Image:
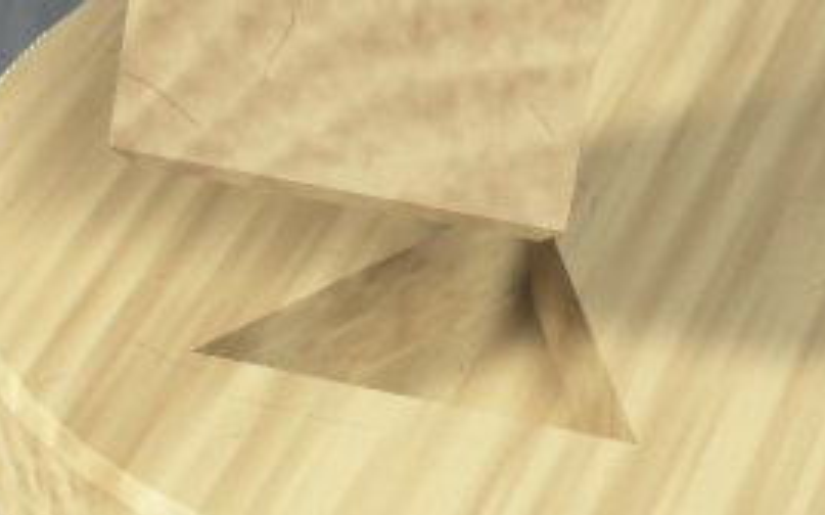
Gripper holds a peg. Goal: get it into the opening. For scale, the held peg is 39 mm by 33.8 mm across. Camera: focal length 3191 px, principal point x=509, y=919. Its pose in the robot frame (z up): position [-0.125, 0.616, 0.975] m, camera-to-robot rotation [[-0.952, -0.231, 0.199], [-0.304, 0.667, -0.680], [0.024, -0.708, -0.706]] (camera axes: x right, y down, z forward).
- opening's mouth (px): x=454, y=323
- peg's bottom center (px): x=358, y=200
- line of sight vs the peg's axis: 87°
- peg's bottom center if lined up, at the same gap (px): x=455, y=207
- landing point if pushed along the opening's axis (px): x=359, y=316
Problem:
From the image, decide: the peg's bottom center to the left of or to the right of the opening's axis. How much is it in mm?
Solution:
8.4 mm left
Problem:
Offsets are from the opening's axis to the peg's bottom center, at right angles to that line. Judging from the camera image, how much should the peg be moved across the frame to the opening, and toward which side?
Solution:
8.4 mm toward the right
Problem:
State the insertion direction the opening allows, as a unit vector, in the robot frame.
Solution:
[0.00, 0.00, -1.00]
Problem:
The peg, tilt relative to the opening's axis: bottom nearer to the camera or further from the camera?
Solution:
nearer
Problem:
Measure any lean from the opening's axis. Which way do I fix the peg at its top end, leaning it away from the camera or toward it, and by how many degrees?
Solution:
Toward the camera, 29°
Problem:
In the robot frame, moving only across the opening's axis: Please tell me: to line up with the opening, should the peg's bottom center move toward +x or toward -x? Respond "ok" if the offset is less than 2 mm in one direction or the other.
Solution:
-x
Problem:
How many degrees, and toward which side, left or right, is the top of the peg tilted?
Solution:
9 degrees, right
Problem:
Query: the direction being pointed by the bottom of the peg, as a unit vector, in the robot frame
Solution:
[0.00, 0.51, -0.86]
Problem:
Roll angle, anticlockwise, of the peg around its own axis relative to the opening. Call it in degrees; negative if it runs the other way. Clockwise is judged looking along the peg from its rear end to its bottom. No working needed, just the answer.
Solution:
7
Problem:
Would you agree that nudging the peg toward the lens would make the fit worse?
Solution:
No
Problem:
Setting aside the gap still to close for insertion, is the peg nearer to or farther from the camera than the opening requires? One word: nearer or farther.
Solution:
farther
